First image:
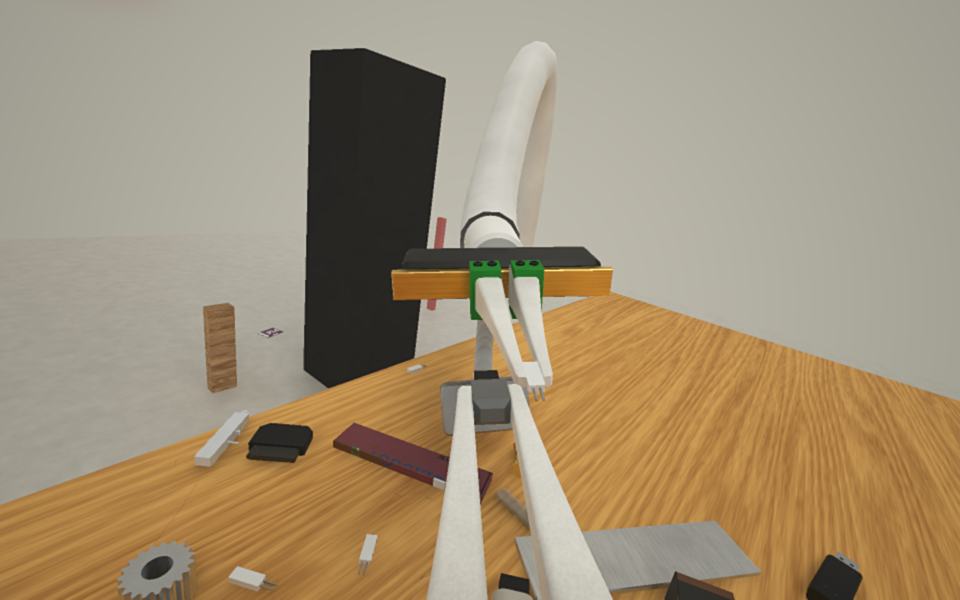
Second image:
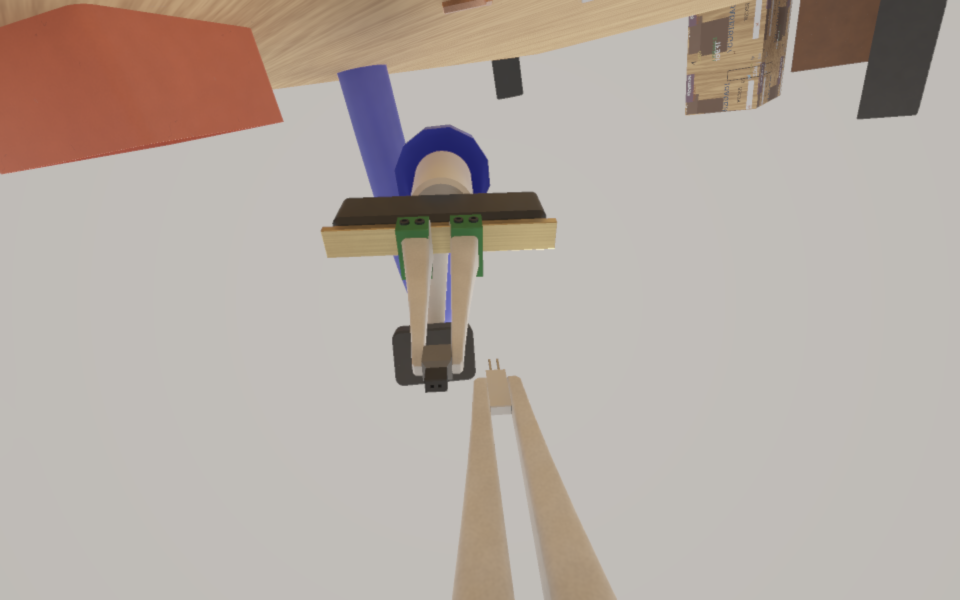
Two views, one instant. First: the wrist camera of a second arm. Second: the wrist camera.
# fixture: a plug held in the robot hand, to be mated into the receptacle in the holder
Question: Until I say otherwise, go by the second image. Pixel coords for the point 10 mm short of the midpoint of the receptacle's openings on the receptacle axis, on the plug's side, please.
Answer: (434, 404)

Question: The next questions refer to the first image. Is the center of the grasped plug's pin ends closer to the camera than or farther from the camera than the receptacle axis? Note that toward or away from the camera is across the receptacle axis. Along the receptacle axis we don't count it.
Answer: Farther

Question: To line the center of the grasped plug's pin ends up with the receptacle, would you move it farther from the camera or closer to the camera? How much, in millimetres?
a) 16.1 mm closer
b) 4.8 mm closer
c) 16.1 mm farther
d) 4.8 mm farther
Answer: a

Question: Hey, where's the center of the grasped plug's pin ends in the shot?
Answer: (540, 400)

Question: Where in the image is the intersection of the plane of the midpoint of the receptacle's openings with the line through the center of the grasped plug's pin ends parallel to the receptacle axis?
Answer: (542, 404)

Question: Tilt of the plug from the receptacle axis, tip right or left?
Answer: Left

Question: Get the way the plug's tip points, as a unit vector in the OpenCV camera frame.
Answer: [0.06, 0.39, -0.92]

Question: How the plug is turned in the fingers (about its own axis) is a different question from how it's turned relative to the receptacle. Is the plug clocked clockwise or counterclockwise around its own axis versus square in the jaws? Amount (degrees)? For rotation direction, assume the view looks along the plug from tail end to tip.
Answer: 0.0°

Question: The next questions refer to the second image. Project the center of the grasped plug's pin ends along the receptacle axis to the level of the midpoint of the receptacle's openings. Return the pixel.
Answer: (492, 355)

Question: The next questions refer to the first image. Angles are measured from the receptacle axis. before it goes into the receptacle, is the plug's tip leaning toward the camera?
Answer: no

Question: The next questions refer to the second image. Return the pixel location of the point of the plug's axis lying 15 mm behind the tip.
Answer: (497, 390)

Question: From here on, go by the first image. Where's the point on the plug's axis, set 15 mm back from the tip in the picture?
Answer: (532, 376)

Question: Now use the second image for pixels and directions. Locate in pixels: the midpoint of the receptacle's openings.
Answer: (435, 386)

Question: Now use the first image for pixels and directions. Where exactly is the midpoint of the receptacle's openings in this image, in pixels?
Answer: (485, 376)

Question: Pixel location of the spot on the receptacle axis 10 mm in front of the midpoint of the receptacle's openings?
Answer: (483, 364)

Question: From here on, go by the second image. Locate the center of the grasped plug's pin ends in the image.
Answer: (493, 359)

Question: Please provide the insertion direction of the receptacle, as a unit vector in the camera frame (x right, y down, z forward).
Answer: [-0.06, -0.38, 0.92]

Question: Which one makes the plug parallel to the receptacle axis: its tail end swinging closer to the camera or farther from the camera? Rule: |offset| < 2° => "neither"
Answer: Closer
